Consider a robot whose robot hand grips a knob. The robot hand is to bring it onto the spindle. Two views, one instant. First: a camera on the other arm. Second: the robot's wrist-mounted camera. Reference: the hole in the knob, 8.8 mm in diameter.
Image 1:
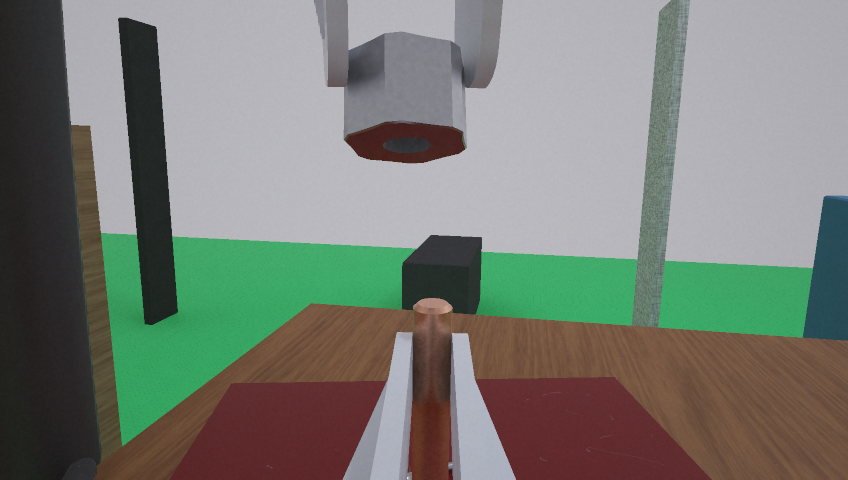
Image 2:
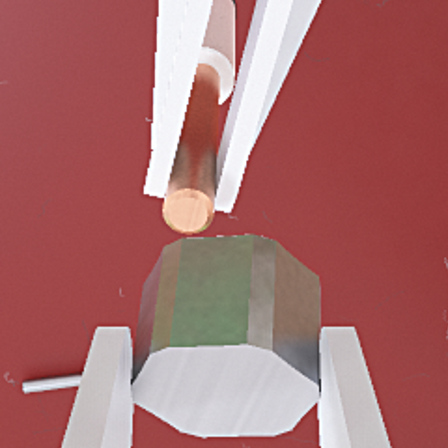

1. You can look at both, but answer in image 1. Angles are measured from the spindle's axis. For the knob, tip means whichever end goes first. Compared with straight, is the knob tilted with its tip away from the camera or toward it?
It's tilted with its tip toward the camera.
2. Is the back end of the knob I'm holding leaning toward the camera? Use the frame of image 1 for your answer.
No.
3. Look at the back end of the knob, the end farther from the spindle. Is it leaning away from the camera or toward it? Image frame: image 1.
Away
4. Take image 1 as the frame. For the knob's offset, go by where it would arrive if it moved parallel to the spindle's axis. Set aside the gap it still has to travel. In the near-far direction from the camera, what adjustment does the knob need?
Move it farther from the camera.
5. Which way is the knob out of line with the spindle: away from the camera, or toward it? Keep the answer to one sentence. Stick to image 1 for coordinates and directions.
It is out of line toward the camera.
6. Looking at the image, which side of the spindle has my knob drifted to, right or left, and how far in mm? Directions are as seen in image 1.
Left, 5.4 mm
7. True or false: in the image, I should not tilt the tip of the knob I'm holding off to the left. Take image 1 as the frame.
False
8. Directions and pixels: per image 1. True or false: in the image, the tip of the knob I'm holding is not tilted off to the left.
True
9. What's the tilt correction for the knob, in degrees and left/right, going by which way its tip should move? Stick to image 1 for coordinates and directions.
2° left
